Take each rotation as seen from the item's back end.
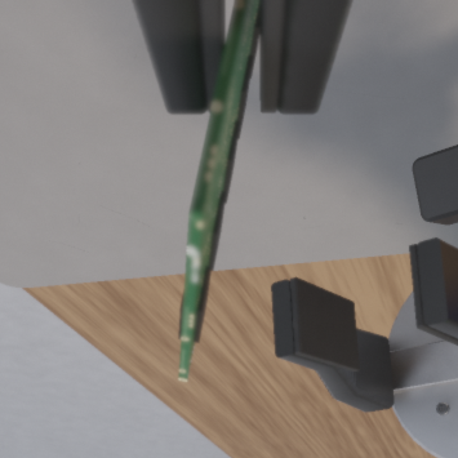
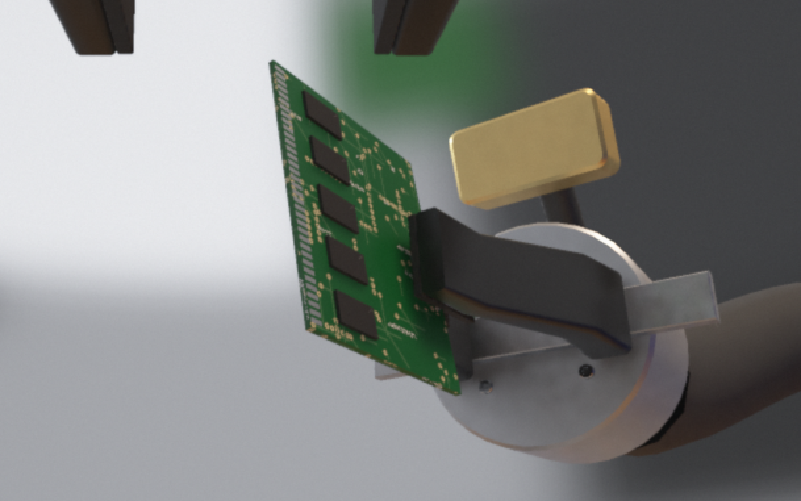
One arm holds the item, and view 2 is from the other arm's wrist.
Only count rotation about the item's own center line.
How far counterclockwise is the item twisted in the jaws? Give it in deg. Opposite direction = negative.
-10
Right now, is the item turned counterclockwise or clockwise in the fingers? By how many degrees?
10° clockwise
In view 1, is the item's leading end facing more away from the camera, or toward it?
away
